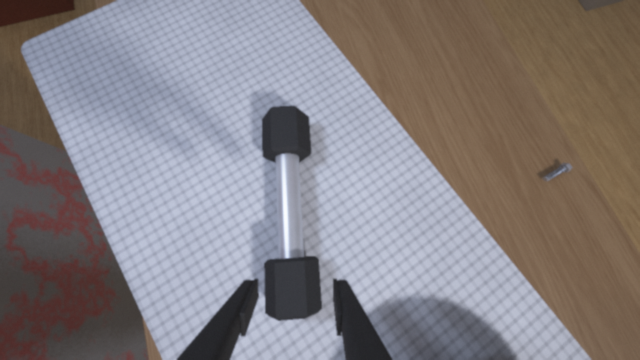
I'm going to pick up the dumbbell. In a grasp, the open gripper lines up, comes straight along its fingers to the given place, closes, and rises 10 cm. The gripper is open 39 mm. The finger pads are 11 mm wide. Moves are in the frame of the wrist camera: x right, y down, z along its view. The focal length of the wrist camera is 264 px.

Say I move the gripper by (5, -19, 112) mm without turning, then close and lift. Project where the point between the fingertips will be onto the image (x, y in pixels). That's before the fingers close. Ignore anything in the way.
(312, 219)

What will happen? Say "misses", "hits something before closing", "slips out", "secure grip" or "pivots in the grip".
hits something before closing
